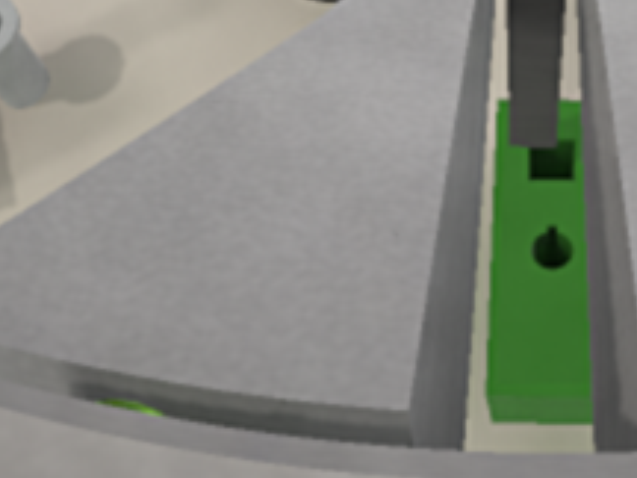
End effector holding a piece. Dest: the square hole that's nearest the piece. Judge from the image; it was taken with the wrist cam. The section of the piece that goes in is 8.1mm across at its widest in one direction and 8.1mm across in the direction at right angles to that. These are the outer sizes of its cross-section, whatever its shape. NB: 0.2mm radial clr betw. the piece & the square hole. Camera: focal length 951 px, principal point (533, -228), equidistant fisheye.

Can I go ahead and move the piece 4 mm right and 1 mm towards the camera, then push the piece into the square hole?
Yes. It's already straight, so go ahead.
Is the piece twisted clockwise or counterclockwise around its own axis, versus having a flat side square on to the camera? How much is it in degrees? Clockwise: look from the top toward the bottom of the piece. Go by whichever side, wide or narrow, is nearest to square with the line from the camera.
0°
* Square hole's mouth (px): (552, 159)
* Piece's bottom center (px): (533, 126)
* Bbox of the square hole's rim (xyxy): [529, 139, 575, 180]
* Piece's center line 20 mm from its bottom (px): (534, 69)
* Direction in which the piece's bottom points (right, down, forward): [-0.01, 0.74, 0.67]
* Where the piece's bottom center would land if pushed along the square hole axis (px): (532, 154)
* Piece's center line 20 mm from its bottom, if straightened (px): (533, 70)
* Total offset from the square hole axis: 4 mm
